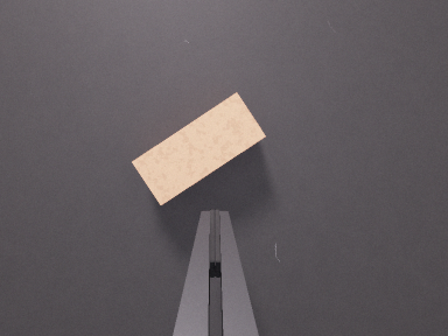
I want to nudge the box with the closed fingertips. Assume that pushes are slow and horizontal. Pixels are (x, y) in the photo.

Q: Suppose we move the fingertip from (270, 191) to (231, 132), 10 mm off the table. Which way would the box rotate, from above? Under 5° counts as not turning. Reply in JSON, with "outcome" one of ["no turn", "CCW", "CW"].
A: {"outcome": "CCW"}
